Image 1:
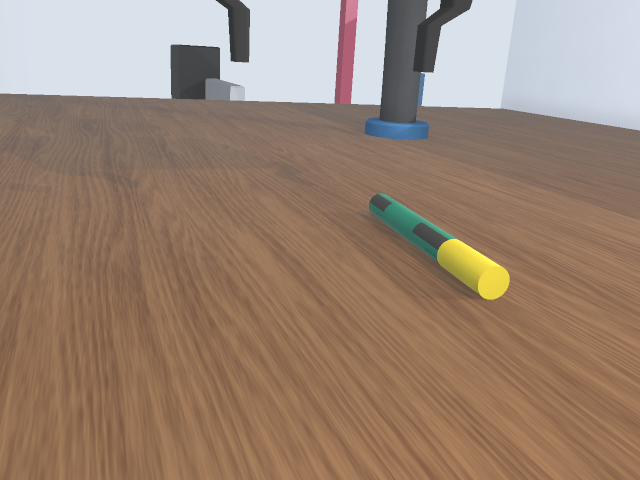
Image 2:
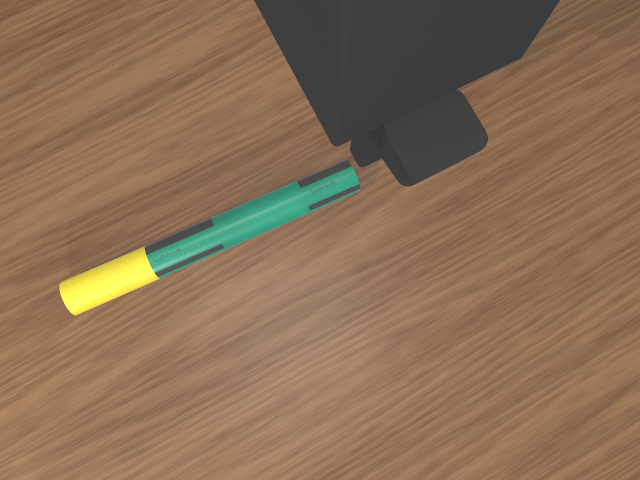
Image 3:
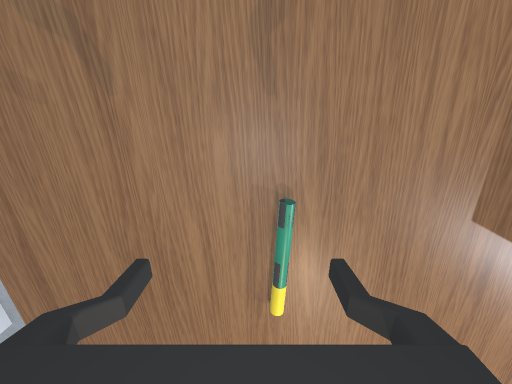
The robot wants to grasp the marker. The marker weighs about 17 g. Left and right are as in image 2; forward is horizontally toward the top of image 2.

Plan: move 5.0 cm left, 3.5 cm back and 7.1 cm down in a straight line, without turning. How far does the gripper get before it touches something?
All the way
